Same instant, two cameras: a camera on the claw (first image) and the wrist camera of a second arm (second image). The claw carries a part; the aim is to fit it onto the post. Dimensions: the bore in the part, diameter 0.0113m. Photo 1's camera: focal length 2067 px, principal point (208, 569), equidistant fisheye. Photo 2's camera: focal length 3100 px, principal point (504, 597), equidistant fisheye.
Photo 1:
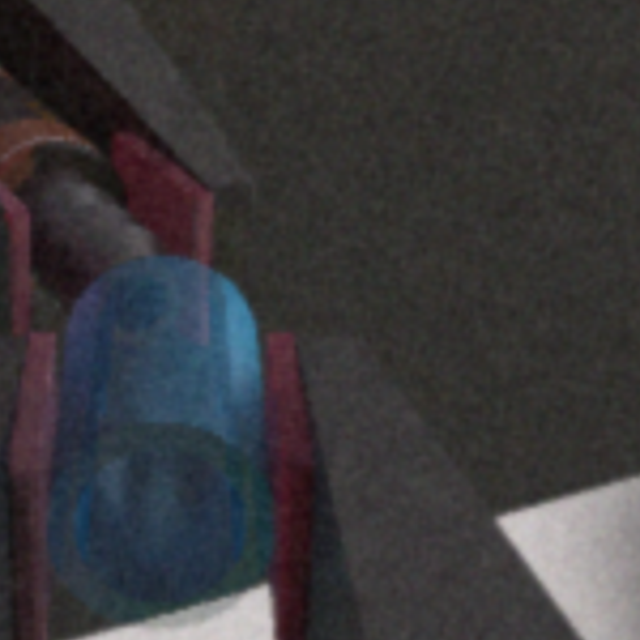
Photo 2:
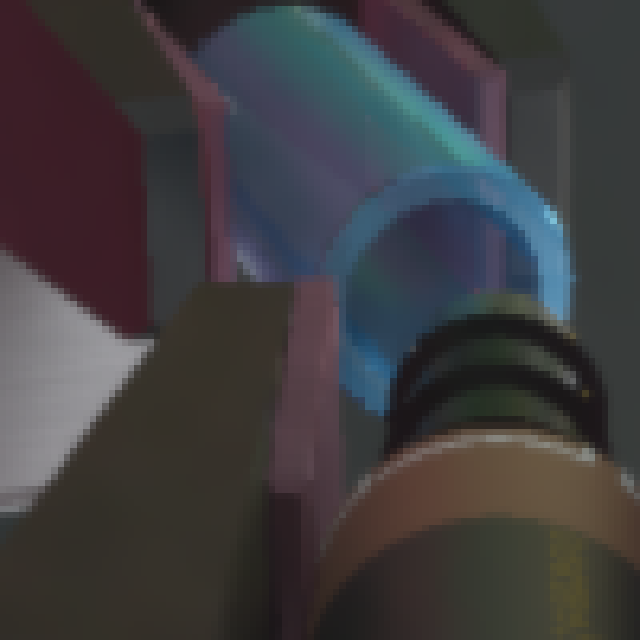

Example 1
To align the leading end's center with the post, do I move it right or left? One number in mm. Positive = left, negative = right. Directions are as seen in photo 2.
-2.8
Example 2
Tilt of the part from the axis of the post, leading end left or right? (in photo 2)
Right
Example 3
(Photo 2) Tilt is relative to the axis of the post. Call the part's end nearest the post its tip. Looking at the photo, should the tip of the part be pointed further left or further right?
It should be pointed further left.
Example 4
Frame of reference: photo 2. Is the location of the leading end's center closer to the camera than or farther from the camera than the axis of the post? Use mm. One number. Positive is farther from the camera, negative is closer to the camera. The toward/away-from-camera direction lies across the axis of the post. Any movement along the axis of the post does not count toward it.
1.9
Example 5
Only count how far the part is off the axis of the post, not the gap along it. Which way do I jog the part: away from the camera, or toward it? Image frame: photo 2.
toward
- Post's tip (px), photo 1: (136, 302)
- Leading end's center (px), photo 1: (161, 344)
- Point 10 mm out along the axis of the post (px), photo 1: (174, 341)
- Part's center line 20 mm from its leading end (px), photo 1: (160, 445)
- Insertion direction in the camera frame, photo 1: [-0.35, -0.43, 0.83]
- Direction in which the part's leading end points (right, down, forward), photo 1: [-0.02, -0.46, 0.89]
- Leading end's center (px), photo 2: (444, 296)
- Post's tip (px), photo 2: (496, 368)
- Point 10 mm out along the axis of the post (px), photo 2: (496, 297)
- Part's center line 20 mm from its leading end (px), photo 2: (339, 184)
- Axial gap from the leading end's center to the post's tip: 14.9 mm
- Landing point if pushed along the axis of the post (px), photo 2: (439, 402)
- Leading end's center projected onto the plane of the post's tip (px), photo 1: (104, 285)
